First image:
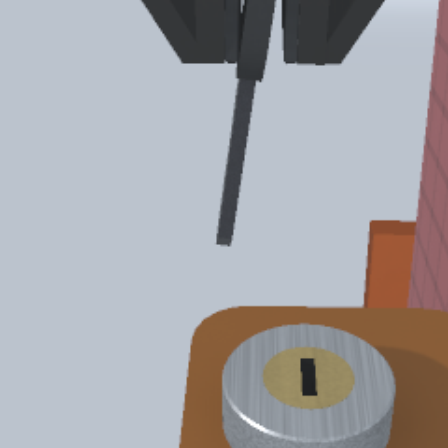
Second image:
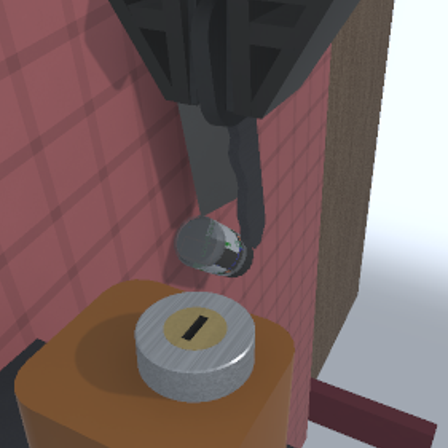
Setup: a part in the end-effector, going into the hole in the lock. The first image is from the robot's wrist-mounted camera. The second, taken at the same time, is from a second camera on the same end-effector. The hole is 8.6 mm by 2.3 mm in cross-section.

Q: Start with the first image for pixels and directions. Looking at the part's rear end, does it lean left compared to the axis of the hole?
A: No
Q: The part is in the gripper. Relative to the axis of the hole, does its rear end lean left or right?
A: Right
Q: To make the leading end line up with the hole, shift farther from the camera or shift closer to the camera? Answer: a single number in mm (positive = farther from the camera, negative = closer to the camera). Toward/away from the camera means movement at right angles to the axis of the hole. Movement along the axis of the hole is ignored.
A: 1.4
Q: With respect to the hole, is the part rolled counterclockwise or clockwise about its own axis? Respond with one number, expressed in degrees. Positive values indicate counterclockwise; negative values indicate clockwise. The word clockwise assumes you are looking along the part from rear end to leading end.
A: 0
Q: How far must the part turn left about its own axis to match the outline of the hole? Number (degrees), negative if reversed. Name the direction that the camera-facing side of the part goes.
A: 0
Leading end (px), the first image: (223, 240)
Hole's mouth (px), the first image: (308, 376)
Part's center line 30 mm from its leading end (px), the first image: (253, 31)
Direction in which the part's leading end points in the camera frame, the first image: [-0.13, 0.83, 0.54]
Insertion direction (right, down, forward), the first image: [0.00, 0.84, 0.55]
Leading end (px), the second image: (253, 244)
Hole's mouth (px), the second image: (195, 327)
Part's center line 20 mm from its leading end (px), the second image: (243, 147)
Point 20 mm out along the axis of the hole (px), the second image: (193, 254)
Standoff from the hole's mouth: 25.8 mm
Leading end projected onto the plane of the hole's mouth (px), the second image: (249, 343)
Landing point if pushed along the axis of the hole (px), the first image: (225, 380)
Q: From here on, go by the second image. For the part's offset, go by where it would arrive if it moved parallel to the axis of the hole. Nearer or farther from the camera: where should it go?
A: farther
